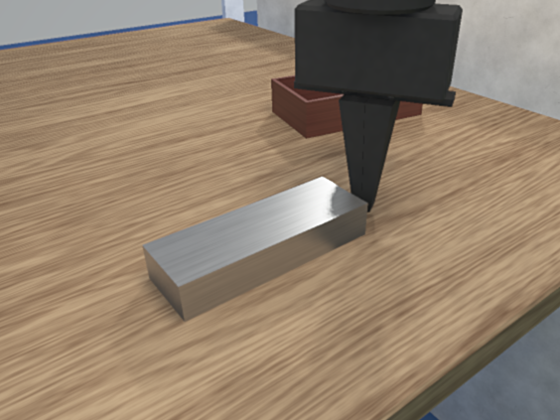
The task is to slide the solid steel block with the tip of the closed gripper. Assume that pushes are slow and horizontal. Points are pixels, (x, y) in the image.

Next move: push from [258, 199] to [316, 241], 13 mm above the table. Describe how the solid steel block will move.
It slides, and turns clockwise by about 40° (seen from above).
